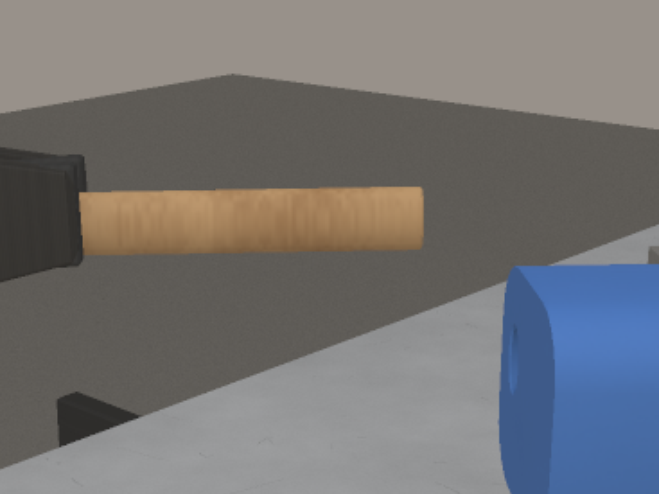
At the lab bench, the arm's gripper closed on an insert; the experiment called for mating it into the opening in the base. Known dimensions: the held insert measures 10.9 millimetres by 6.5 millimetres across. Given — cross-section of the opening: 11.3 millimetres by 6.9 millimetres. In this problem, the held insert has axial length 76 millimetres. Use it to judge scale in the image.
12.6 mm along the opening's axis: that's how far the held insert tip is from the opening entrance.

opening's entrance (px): (513, 359)
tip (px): (421, 218)
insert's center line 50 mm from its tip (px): (128, 223)
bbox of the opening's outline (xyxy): [509, 325, 518, 393]
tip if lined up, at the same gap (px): (435, 360)
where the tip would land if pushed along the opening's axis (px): (495, 217)
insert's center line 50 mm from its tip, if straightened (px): (128, 223)

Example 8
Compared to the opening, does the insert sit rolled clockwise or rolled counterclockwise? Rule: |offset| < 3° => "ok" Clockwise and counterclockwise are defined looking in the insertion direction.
counterclockwise

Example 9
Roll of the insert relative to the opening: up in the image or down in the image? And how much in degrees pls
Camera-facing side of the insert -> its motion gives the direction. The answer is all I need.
up, 6.4°

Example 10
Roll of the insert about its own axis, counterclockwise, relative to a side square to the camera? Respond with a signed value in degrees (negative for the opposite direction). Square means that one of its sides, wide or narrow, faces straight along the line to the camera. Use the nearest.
-8.0

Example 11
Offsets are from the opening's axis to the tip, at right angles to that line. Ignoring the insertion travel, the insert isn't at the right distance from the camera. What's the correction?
Bring it closer to the camera.

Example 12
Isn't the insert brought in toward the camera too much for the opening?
No
